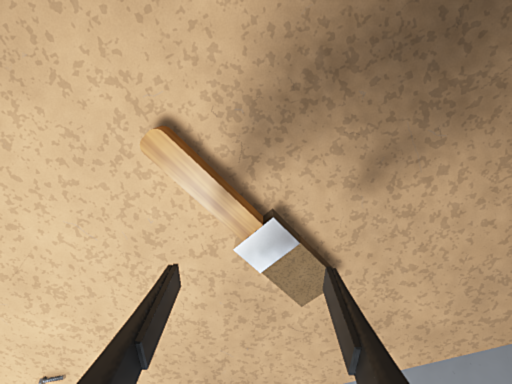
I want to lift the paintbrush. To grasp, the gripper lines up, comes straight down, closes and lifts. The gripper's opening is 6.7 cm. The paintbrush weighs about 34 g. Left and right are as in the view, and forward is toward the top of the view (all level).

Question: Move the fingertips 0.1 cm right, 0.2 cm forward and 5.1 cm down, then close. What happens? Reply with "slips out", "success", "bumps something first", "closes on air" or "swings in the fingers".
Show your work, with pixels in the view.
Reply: Open fingertips: [204, 218] and [307, 220]
Their height above the table: 0.7 cm
Way in: clear.
The fingers overlap it by 0.6 cm from their tips.
Width at the pads: 4.7 cm
Once gripped, the pads press on it about 10° from head-on.
Weight: about 34 g
Center of mass: [255, 231], 0.9 cm horizontally from the middle of where it's gripped
The pads can hold that.
Answer: success
